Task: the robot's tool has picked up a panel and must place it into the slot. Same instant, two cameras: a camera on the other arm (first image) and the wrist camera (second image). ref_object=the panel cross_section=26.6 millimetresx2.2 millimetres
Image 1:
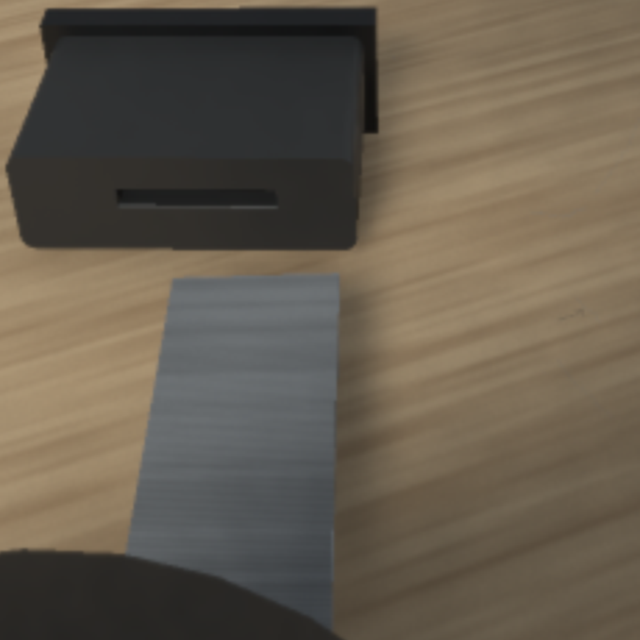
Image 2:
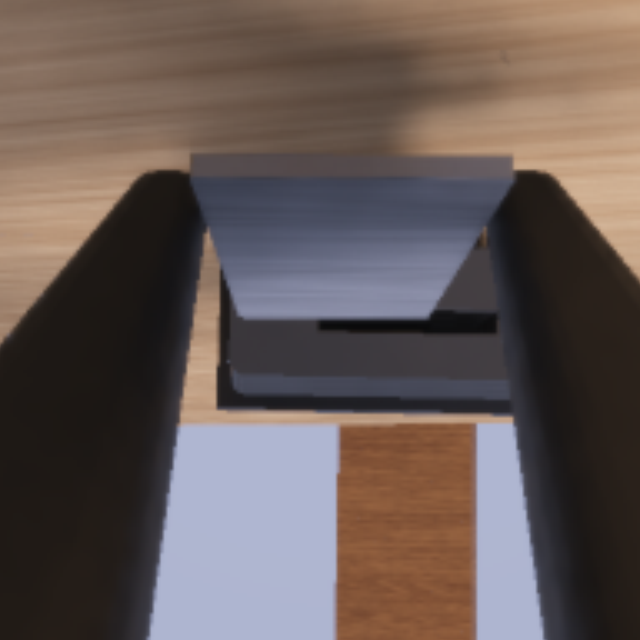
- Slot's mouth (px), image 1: [196, 198]
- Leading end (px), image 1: [256, 279]
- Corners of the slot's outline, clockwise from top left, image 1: [116, 190], [275, 191], [276, 207], [118, 206]
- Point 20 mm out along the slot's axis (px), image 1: [179, 276]
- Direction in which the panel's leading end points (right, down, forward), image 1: [0.01, -0.55, 0.84]
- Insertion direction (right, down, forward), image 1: [0.05, -0.55, 0.83]
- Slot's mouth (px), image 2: [407, 320]
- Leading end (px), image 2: [333, 310]
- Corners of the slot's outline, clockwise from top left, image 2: [318, 307], [496, 311], [496, 333], [318, 330]
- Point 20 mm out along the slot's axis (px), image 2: [422, 303]
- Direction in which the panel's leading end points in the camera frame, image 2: [-0.03, 0.21, 0.98]
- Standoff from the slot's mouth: 22.2 mm
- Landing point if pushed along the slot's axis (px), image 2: [325, 329]
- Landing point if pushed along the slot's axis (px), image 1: [269, 192]
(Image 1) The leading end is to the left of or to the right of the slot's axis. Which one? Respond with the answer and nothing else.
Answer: Right
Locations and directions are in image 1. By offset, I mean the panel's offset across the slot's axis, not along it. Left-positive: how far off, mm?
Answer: -12.2 mm
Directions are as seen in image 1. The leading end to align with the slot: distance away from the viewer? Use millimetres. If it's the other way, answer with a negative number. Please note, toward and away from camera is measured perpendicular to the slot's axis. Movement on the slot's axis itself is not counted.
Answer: 4.4
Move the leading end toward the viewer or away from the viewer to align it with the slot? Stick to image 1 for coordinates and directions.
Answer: Away
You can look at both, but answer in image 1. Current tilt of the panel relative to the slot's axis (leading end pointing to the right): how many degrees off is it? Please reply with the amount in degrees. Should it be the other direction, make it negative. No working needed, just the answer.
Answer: -2
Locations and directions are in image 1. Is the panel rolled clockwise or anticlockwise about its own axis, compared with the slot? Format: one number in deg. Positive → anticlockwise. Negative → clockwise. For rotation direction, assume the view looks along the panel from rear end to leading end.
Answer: 1
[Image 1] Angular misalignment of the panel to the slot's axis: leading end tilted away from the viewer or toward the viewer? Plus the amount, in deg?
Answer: 1° away
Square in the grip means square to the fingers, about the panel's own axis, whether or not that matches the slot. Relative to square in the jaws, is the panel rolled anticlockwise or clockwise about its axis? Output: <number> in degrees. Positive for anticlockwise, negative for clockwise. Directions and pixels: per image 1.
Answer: 0
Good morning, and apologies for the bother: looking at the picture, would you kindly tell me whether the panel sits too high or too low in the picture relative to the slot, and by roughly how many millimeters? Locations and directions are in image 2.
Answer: Too low, by 1.4 mm
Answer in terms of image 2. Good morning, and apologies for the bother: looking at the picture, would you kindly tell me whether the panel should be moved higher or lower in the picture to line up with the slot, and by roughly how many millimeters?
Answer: Higher, by 1.4 mm
